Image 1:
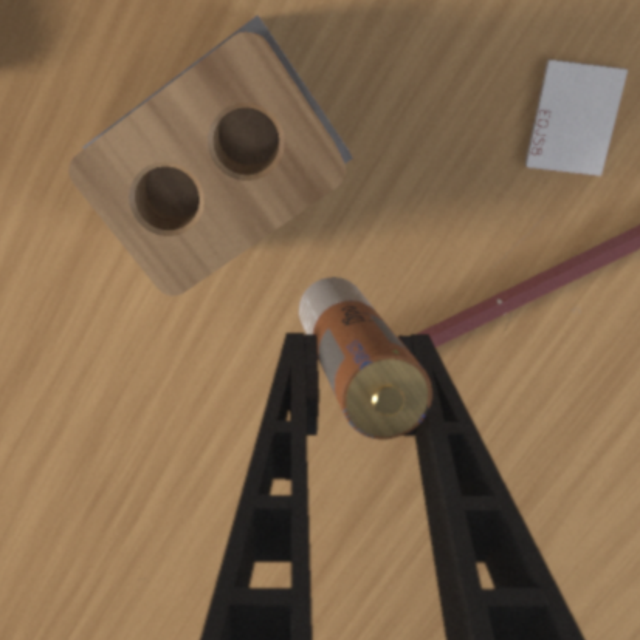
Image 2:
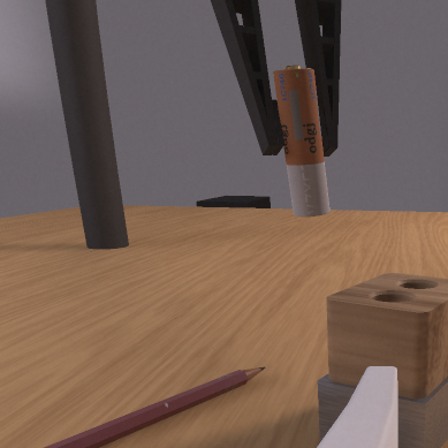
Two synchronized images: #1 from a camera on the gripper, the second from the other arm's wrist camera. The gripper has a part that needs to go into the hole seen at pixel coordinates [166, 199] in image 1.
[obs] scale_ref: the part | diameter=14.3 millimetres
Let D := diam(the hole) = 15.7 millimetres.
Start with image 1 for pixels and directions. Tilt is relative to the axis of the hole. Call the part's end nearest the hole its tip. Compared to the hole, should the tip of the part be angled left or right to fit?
Right.

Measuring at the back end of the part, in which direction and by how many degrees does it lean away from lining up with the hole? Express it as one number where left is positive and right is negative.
-7°

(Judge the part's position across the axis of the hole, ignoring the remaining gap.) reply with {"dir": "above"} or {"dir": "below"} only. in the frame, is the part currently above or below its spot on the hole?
{"dir": "below"}

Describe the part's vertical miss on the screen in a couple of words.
Too far down

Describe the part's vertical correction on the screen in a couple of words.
Move it up

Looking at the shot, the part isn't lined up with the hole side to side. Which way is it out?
Right

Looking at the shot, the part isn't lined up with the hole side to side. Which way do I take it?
Left

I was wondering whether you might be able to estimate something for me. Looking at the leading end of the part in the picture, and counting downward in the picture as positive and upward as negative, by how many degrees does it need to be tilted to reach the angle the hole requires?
-3°

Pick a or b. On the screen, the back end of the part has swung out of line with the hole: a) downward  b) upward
b
